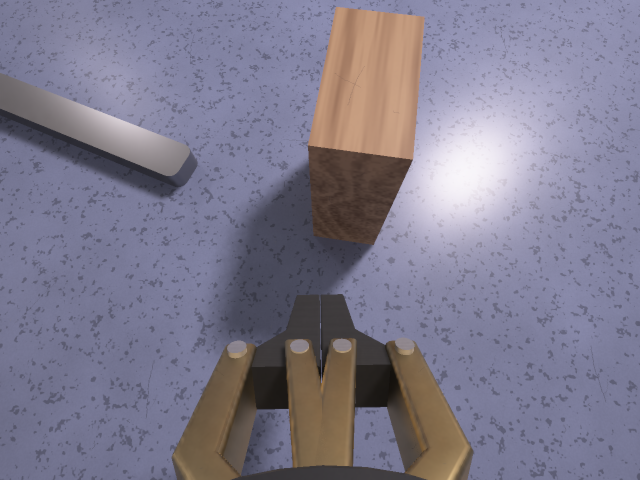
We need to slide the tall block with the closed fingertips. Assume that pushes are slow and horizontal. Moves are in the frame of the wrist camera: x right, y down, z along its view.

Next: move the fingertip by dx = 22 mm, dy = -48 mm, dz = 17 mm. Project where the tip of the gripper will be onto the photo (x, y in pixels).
(378, 177)

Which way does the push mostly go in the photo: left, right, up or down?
up

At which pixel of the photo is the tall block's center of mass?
(358, 147)

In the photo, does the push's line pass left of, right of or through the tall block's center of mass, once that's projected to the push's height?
Right of it

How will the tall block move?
It slides, and turns counterclockwise by about 15° (seen from above).

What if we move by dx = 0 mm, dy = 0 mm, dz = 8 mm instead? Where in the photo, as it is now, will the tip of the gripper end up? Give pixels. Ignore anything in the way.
(320, 308)

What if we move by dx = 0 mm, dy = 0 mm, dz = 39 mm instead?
(320, 293)

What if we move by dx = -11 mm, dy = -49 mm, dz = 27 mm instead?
(294, 179)

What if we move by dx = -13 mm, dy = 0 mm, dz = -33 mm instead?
(266, 342)
